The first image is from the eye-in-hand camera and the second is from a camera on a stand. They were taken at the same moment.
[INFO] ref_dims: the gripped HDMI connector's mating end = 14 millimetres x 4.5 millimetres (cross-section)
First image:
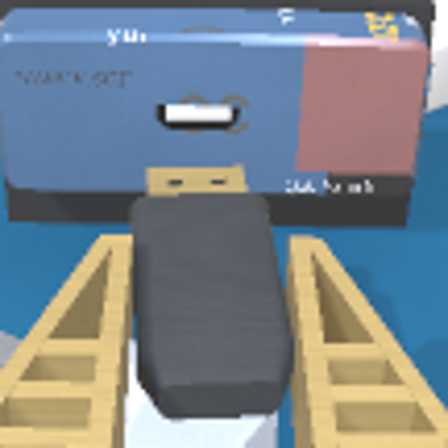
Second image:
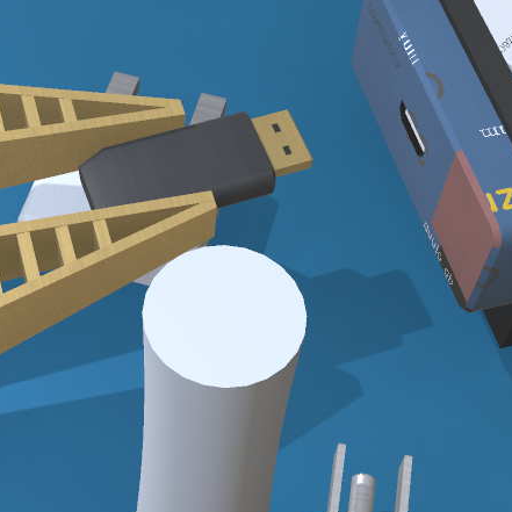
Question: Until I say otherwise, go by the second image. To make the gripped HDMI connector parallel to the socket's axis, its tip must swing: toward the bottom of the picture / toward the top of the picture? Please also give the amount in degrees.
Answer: down, 4°
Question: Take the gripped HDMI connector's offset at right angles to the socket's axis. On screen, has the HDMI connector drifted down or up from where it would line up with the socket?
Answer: Up
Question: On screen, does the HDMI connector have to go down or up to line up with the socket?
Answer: Down
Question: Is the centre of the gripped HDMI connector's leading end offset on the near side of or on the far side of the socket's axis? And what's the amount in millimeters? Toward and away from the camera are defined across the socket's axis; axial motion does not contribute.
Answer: near side, 3.0 mm
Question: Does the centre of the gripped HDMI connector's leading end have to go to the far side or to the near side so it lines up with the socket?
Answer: far side
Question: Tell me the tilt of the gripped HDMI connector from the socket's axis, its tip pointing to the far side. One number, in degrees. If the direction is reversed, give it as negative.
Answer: 2
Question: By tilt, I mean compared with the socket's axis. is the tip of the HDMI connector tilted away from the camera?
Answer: yes
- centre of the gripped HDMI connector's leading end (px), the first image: (194, 179)
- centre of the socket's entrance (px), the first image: (197, 118)
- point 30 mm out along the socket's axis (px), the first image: (196, 217)
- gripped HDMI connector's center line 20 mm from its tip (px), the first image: (204, 261)
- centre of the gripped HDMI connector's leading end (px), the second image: (299, 140)
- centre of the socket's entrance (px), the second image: (411, 130)
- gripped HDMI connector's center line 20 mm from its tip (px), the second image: (210, 164)
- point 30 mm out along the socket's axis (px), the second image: (279, 157)
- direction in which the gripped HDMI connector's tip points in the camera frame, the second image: [0.94, -0.27, 0.19]
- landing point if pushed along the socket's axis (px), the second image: (414, 118)
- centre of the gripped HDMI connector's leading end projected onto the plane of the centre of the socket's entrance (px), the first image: (196, 97)
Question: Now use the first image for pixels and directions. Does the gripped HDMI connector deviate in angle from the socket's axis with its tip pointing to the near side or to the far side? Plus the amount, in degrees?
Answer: near side, 1°
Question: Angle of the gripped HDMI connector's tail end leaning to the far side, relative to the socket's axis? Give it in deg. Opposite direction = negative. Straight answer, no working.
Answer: 1
